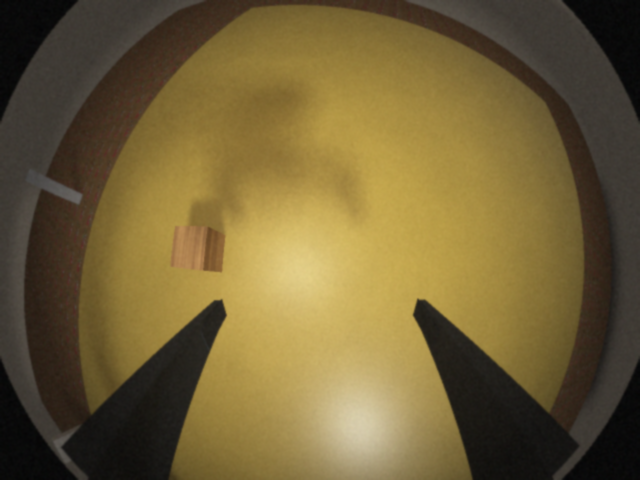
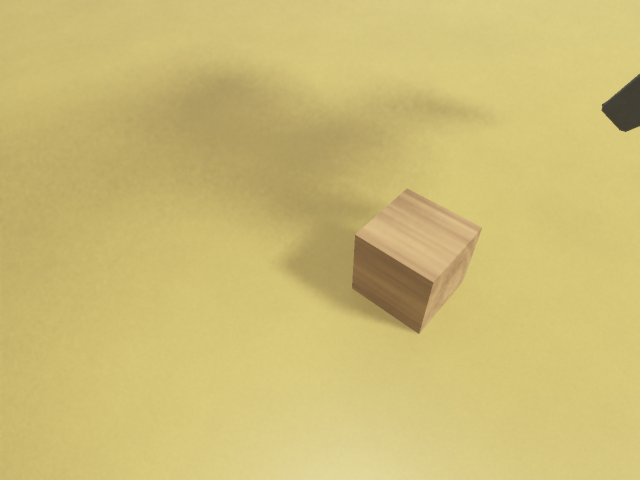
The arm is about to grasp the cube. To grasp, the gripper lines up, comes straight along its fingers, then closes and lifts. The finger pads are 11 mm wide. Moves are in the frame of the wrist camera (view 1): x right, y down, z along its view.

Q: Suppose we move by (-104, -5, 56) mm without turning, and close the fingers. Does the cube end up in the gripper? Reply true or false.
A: false
